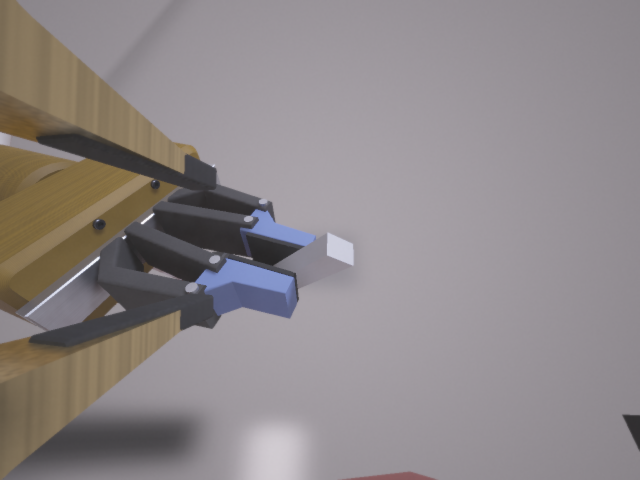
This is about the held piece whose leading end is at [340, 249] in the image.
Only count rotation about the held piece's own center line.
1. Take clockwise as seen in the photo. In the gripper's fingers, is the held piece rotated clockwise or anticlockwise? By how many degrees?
22° anticlockwise
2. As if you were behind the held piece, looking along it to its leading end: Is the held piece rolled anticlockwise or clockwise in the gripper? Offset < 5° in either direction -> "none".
clockwise
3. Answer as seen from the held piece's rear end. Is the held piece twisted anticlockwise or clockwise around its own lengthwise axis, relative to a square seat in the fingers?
clockwise
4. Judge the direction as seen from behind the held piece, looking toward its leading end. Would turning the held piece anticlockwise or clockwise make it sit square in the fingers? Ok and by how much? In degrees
22° anticlockwise
